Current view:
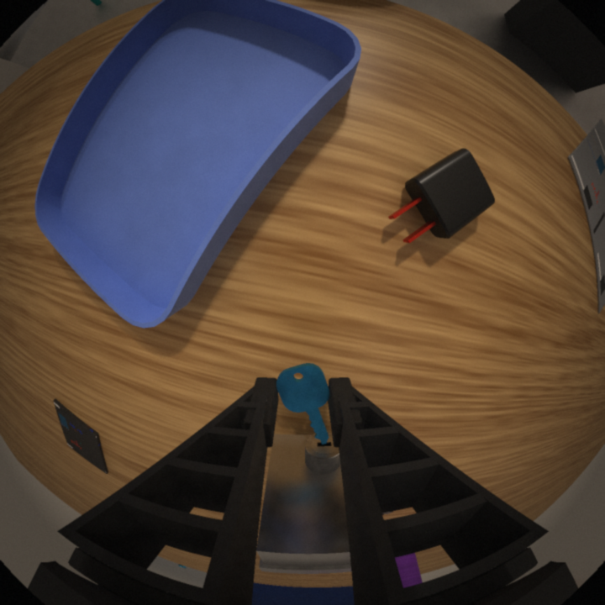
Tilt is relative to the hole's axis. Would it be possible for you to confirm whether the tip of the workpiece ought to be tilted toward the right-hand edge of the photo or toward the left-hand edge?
It ought to be tilted toward the left-hand edge.
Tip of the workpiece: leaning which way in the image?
Right
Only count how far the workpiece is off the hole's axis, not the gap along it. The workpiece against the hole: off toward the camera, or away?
toward the camera
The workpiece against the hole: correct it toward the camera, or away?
away
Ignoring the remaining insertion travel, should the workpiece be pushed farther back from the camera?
Yes.
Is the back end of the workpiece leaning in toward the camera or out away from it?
away
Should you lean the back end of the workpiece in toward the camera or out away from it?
toward
